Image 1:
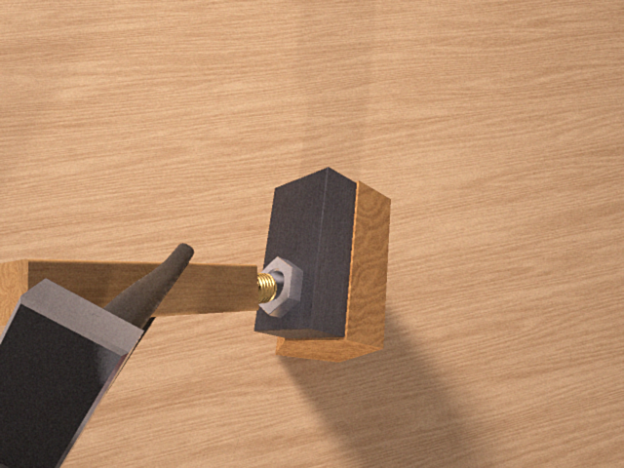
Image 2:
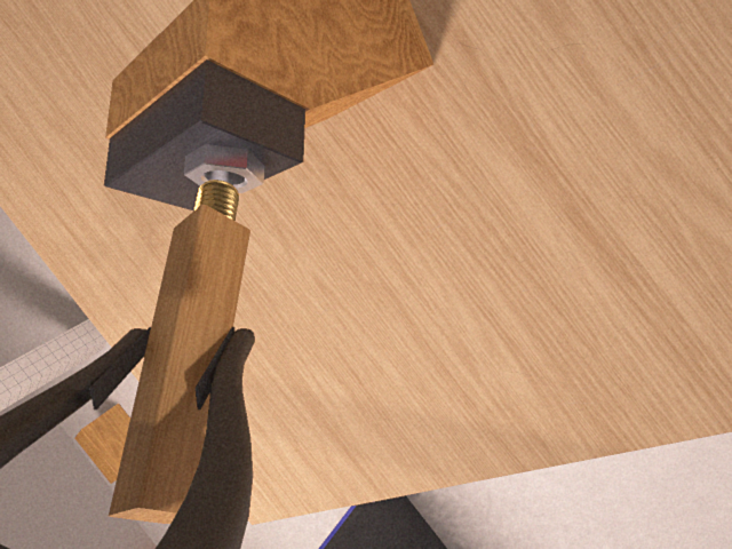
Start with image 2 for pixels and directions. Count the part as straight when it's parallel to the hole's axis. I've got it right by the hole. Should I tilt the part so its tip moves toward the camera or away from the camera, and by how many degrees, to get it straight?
Tip toward the camera, 20.7°

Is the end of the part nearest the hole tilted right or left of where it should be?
right

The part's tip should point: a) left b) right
a

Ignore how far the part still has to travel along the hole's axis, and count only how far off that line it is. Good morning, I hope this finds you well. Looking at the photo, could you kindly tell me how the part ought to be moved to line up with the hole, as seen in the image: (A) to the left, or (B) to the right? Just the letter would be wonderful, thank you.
B

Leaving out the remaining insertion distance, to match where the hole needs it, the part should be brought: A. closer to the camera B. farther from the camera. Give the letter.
B
